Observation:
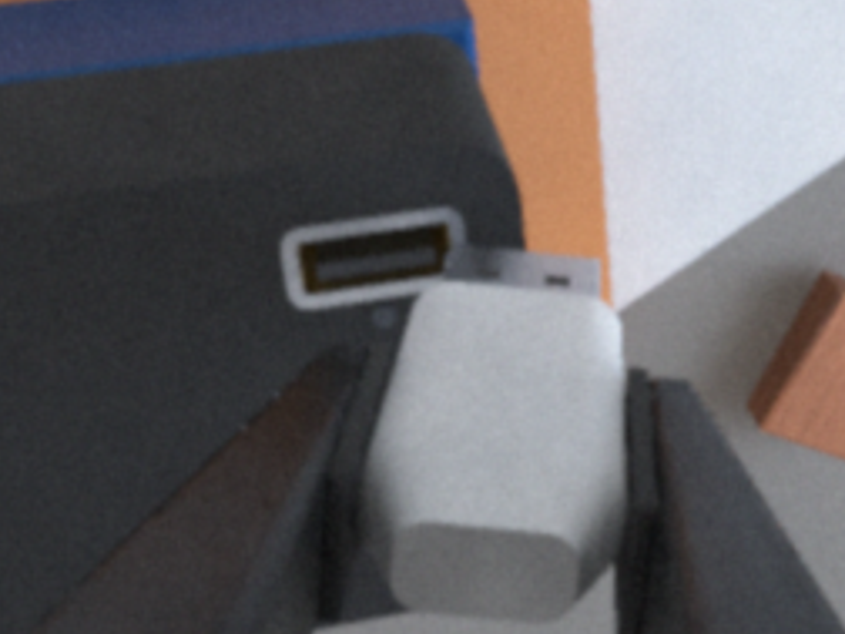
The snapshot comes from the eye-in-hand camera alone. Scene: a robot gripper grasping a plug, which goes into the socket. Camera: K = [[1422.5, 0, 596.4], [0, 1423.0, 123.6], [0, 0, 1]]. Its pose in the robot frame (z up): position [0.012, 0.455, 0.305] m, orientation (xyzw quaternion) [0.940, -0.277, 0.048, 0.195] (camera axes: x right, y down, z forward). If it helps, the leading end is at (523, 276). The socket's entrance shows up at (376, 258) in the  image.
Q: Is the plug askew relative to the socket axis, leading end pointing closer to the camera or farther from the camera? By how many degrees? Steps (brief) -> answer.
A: If it were straight, the plug would be seen about 28° from end-on
It's seen about 22° from end-on
Its back end leans 28 - 22 = 6° closer to the camera, so its leading end points farther from the camera
Final answer: farther, 6°

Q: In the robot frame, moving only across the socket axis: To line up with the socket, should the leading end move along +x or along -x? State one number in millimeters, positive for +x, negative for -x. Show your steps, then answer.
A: Move right ≈ -11.2 mm, along [0.93, -0.36, 0.00]
Move farther from the camera ≈ -2.5 mm, along [-0.36, -0.93, 0.00]
x: -11.2 × 0.93 + -2.5 × -0.36 = -9.5 mm
Final answer: -9.5

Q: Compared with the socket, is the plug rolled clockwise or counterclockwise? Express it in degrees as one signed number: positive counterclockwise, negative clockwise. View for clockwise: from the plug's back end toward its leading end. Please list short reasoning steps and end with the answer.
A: Across its leading end, its midline runs from (448, 268) to (597, 284)
Matched to the socket, that would run from (449, 281) to (597, 270)
So it's rolled about 11° clockwise
Final answer: -11

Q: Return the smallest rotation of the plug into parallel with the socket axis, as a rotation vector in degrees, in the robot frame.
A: [9, 8, 0]

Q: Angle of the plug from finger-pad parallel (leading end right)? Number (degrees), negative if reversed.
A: 0

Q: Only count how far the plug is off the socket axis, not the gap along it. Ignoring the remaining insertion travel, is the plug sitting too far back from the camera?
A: Yes.

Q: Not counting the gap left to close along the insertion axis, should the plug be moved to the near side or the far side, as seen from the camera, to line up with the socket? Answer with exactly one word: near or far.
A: near

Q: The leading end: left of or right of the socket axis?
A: right

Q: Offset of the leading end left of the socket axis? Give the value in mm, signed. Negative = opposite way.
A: -11.2

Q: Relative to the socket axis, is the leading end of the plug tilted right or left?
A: right

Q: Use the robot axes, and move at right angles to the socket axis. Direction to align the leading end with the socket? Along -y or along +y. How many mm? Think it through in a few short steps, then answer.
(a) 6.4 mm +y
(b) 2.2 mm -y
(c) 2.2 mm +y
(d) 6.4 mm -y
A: Move right ≈ -11.2 mm, along [0.93, -0.36, 0.00]
Move farther from the camera ≈ -2.5 mm, along [-0.36, -0.93, 0.00]
y: -11.2 × -0.36 + -2.5 × -0.93 = 6.4 mm
Final answer: a

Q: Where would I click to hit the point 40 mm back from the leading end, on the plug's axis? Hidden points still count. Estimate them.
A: (486, 560)

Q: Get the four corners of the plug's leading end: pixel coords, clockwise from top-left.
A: (451, 242), (600, 258), (594, 309), (446, 294)

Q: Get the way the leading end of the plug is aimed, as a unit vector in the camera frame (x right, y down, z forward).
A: [0.00, -0.28, 0.96]

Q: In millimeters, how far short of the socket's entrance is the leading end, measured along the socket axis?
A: 4.6 mm

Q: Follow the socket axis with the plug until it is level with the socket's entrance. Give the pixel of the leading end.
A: (515, 252)
